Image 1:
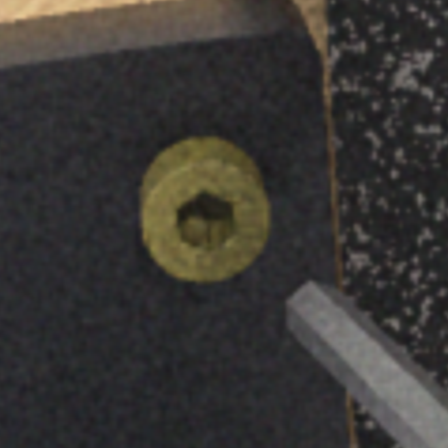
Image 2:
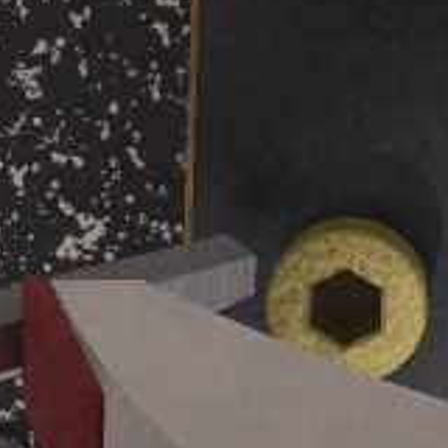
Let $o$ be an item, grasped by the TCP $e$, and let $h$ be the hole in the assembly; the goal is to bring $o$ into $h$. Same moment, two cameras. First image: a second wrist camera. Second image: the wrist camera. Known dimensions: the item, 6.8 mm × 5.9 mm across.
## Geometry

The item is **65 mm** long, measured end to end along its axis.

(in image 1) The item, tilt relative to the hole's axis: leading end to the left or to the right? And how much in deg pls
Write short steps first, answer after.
Leading end at (310, 306)
30 mm back along its center line: (437, 432)
If it were straight, that would be at (350, 440)
The difference has a component of 87.8 px to the right
At about 10.74 px/mm, that's 87.8 / 10.74 = 8.2 mm
Its tail end leans asin(8.2 / 30) = 16° that way, so its leading end points to the left
Answer: left, 16 degrees

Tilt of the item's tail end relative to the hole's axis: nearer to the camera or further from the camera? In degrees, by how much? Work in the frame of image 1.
further, 4 degrees

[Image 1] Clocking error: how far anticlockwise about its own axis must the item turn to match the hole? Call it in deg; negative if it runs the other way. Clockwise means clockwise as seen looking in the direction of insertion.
0

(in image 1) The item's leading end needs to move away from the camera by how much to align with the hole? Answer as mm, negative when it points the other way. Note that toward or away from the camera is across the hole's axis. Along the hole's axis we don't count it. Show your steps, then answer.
Leading end at (310, 306), hole at (206, 223)
Gap along the axis ≈ 14.6 mm
Pushed straight in, it lands at (295, 255)
Its miss has a component of 52.4 px further from the camera
Scale that way ≈ 7.97 px/mm
Offset = 52.4 / 7.97 = 6.6 mm
Answer: -6.6
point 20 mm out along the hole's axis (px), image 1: (217, 293)
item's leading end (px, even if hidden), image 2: (225, 271)
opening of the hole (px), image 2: (345, 308)
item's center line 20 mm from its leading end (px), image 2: (134, 297)
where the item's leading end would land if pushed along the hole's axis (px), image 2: (240, 246)
